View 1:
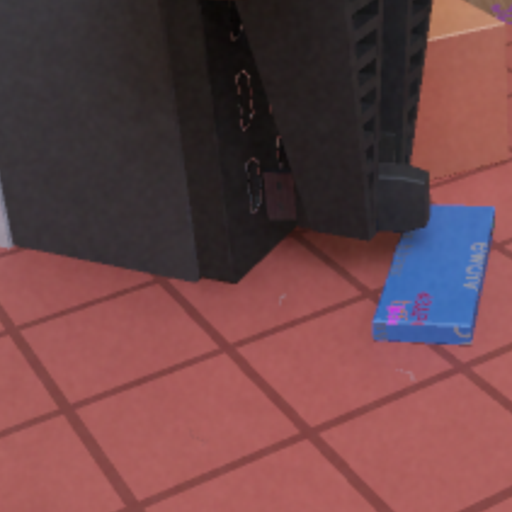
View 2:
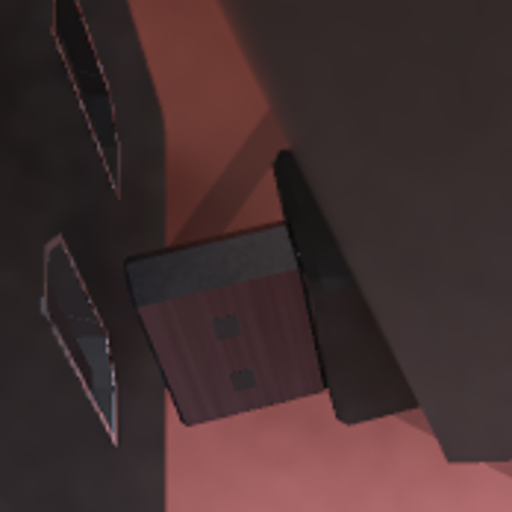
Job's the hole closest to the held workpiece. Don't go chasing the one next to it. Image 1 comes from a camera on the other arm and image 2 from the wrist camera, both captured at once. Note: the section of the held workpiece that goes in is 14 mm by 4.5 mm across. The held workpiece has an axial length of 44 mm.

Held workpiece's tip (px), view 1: [267, 192]
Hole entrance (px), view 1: [254, 184]
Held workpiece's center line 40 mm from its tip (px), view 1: [411, 198]
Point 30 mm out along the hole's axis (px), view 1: [353, 200]
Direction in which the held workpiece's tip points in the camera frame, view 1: [-0.98, -0.03, 0.21]
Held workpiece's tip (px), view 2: [150, 338]
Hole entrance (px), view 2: [83, 334]
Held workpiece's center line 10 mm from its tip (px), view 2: [323, 296]
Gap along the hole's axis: 3.2 mm
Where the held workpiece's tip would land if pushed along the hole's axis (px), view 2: [93, 341]
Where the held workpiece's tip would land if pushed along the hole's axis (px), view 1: [256, 190]
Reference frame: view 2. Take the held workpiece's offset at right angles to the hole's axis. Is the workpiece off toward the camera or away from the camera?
away from the camera
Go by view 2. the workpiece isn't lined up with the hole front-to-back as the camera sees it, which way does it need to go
forward, toward the camera
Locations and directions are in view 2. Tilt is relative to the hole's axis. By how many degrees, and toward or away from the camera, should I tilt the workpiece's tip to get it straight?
7 degrees, away from the camera.
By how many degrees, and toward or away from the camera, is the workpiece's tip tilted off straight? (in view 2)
7 degrees, toward the camera.
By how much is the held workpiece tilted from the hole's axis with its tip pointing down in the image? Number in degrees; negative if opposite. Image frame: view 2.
12
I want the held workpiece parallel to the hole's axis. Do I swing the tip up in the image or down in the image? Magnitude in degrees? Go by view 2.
Up, 12 degrees
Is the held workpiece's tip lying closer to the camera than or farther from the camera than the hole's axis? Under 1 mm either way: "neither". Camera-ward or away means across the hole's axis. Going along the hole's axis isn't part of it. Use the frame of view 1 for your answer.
Farther
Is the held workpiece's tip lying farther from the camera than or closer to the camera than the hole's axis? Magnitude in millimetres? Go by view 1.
Farther, 1.8 mm
